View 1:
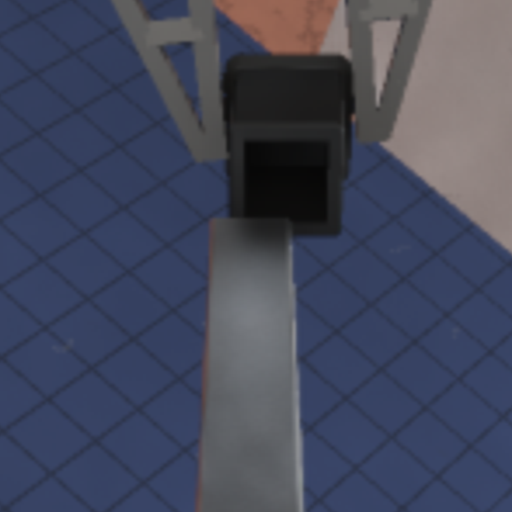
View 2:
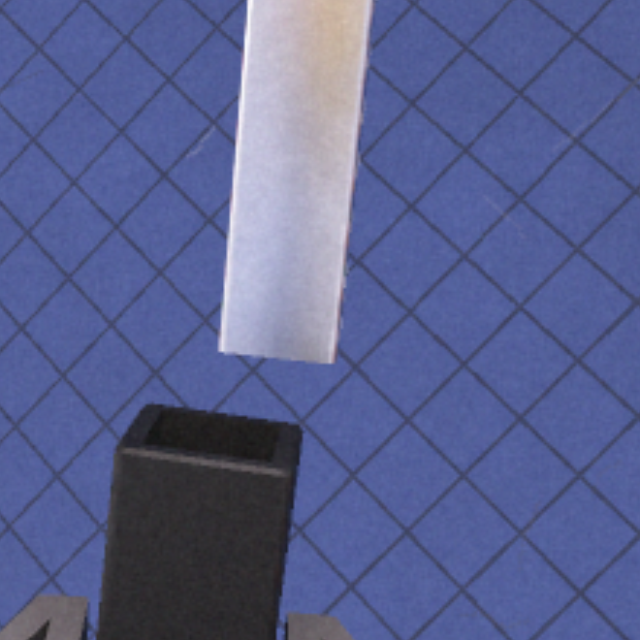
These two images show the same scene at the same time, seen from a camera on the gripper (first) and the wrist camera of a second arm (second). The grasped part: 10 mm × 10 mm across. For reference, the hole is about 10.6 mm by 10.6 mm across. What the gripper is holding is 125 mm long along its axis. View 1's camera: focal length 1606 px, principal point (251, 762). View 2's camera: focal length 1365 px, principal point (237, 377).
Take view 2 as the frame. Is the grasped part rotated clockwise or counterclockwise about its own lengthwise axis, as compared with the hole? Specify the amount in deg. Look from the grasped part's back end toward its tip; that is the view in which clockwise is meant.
0 degrees
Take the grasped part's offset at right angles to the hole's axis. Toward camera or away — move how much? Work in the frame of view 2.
6.6 mm toward the camera.
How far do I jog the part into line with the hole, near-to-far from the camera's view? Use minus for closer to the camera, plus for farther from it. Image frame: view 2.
-6.6 mm
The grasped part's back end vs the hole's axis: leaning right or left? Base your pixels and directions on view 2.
Left
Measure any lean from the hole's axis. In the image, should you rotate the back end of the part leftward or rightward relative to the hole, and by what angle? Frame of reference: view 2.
Rightward, 2°
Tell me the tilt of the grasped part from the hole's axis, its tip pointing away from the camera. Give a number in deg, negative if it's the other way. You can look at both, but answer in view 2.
0
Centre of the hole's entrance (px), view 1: (285, 182)
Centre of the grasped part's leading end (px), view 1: (250, 256)
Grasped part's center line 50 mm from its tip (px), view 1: (249, 452)
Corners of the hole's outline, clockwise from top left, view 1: (243, 139), (329, 140), (326, 223), (244, 222)
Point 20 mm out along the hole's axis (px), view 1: (283, 246)
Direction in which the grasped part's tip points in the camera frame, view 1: [0.00, -0.64, 0.77]
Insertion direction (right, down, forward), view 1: [0.03, -0.65, 0.76]
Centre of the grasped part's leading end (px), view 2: (281, 345)
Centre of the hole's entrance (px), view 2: (214, 434)
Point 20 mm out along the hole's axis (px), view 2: (241, 197)
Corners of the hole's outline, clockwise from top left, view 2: (162, 409), (281, 426), (271, 462), (141, 443)
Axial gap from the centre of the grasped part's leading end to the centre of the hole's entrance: 6.8 mm
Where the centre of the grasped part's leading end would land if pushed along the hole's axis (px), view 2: (271, 420)
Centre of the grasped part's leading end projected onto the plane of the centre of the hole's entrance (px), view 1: (251, 234)
